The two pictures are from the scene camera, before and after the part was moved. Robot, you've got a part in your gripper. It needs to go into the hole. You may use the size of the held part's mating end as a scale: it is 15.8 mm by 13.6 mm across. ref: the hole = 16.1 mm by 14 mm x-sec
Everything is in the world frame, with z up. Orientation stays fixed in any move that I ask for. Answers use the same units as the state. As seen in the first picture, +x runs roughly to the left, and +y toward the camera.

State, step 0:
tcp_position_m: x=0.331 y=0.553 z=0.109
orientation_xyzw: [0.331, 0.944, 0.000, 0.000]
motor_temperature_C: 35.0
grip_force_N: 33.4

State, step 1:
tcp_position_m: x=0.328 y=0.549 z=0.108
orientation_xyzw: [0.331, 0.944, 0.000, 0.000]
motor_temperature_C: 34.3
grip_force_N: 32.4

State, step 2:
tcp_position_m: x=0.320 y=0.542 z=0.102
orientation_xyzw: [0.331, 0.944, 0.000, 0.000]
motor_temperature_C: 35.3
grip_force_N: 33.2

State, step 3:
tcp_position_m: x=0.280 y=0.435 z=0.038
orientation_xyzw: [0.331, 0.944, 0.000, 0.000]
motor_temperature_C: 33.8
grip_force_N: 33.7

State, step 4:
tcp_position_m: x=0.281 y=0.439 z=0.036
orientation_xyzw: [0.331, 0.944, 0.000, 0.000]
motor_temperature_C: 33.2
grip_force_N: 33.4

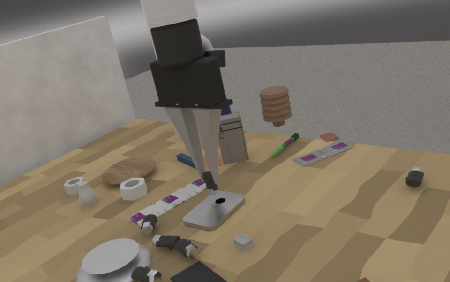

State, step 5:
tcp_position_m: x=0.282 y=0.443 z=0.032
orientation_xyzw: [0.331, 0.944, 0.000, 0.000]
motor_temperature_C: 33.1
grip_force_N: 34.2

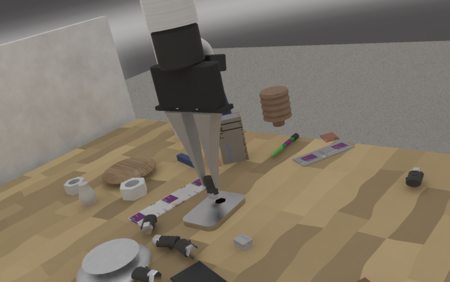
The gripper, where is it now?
x=0.282 y=0.443 z=0.032

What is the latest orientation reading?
[0.331, 0.944, 0.000, 0.000]
